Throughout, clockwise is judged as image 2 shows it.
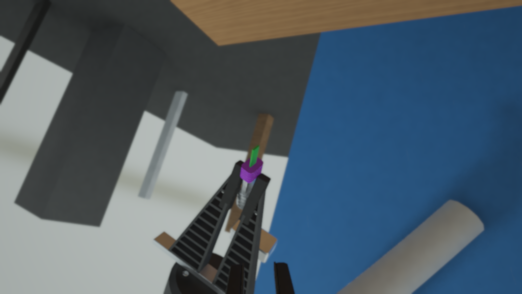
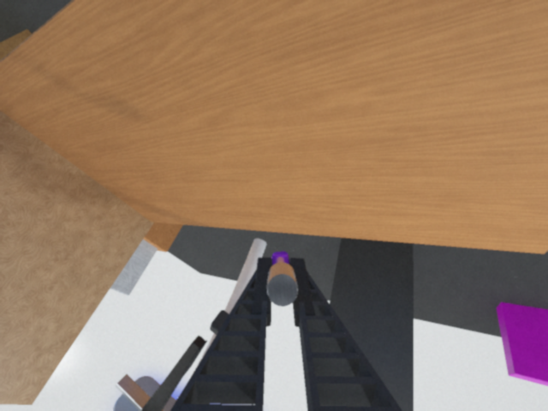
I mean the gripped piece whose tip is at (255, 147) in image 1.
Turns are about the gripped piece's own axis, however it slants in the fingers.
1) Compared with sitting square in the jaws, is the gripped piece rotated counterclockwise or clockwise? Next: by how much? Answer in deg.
Counterclockwise, 7°
